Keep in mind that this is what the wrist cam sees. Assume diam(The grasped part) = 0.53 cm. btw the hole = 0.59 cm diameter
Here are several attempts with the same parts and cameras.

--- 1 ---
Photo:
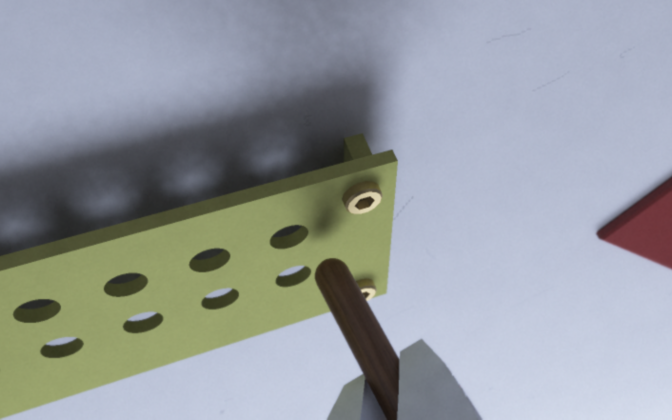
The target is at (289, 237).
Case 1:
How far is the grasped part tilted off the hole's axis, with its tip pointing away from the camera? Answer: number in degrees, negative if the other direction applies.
0
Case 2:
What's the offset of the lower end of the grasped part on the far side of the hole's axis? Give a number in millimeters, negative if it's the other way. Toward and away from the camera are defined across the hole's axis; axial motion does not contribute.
+5.5
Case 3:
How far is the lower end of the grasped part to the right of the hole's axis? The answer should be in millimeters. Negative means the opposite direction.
+3.7
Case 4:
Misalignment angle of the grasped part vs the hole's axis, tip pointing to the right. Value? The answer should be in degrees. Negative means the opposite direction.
-7
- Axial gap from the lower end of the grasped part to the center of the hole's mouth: 3.0 mm

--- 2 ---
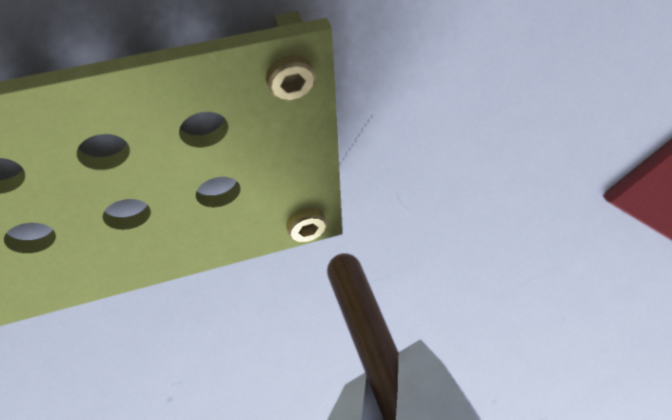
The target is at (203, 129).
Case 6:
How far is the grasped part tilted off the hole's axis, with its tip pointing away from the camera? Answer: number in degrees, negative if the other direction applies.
-3
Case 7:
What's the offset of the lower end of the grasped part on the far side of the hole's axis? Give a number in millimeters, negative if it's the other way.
+32.1
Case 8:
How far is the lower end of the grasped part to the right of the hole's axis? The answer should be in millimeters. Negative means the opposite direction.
+12.1
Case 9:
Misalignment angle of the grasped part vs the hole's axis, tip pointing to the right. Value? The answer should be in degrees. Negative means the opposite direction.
-2
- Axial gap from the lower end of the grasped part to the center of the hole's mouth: 2.0 mm

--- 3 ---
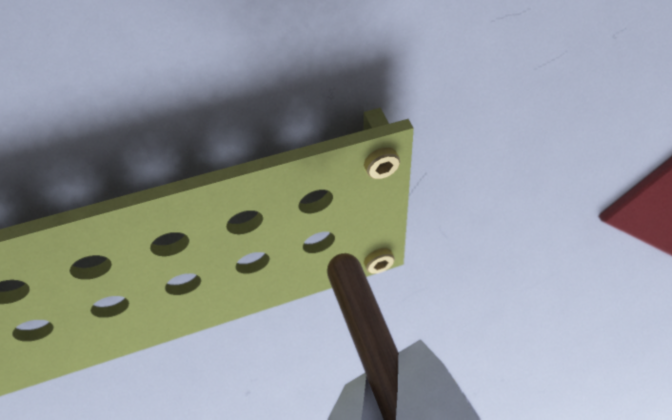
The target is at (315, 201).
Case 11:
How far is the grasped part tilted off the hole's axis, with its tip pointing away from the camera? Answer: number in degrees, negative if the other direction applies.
0
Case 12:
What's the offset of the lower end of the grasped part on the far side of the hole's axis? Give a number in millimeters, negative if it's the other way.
0.0
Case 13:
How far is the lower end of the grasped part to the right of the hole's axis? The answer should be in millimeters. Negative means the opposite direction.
0.0
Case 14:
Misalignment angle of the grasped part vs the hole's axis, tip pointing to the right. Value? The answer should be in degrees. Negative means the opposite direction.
0
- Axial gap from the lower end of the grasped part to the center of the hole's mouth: 11.2 mm

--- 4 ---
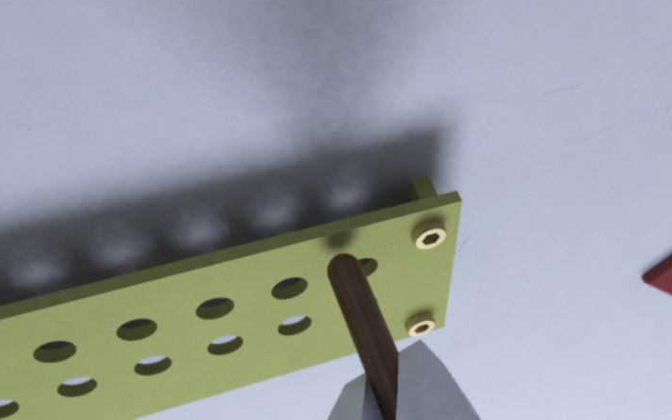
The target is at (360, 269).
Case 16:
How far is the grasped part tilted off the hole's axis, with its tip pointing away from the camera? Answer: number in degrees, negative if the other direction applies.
-2
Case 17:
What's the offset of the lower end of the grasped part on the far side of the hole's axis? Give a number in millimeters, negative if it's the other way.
-7.2
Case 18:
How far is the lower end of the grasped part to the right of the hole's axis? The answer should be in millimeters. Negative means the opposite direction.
-2.6
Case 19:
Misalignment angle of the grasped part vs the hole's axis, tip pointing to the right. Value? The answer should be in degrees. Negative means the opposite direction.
-3
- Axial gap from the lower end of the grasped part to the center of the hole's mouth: 1.1 mm

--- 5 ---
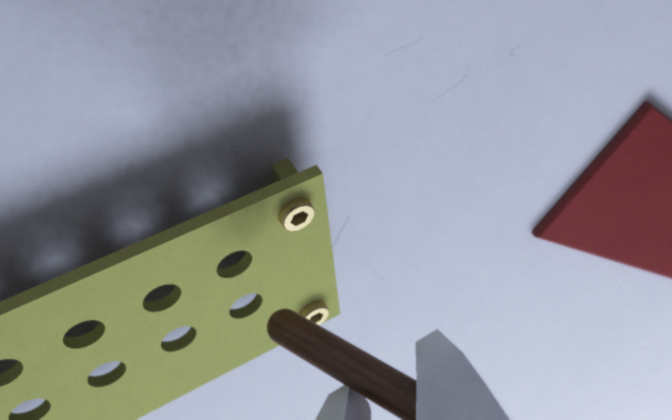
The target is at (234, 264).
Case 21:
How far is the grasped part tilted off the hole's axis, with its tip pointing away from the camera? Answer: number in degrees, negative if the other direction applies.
+7
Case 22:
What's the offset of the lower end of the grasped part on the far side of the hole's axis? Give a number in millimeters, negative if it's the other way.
+3.3
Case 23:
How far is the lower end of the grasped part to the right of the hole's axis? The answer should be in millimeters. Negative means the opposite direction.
+0.9
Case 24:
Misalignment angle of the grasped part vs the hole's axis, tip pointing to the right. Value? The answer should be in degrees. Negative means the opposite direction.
-23
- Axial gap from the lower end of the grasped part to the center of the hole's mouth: 10.1 mm

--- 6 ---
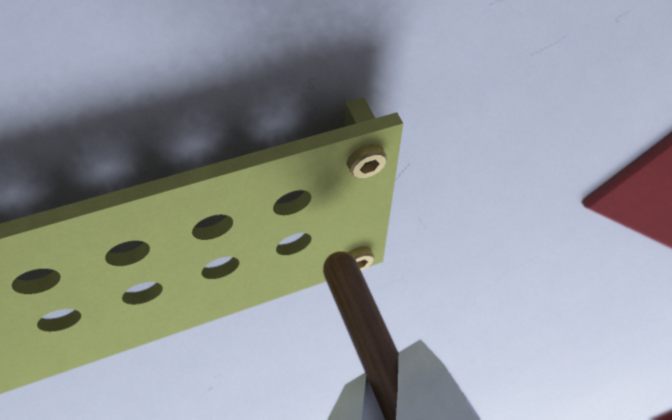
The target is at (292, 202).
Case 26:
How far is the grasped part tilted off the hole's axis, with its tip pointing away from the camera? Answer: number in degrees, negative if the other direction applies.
-1
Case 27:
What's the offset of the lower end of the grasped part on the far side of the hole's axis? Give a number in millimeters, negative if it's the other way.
+8.4
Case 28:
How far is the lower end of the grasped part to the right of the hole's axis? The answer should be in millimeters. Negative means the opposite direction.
+2.7
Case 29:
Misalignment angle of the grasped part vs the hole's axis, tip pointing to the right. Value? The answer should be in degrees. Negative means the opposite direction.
0
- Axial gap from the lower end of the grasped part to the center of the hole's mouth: 6.1 mm
